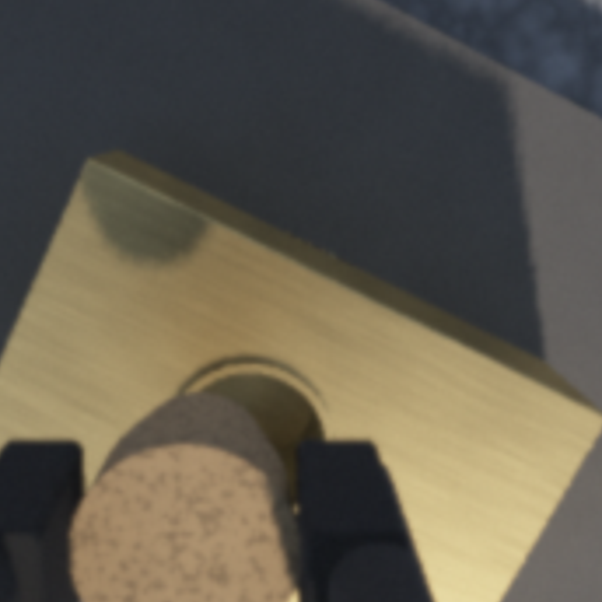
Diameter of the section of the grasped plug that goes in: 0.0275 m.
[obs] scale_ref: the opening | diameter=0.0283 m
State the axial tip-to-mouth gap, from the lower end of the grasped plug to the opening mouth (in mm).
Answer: 29 mm

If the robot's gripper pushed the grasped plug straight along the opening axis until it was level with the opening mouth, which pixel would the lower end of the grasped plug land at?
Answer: (207, 412)

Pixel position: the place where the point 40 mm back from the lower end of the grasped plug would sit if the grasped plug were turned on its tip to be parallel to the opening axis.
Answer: (186, 543)

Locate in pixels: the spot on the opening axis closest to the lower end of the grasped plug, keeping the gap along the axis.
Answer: (248, 495)

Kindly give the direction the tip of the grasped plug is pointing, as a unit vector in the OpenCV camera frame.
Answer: [0.00, -0.30, 0.95]

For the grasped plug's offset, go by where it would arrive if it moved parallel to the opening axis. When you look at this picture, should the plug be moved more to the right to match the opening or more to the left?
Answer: right

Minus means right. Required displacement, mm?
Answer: -8 mm

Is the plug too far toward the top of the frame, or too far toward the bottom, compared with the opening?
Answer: Too far toward the top

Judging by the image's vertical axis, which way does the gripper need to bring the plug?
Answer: Down

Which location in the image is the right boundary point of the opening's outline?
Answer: (326, 447)

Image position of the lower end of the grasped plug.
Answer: (200, 456)
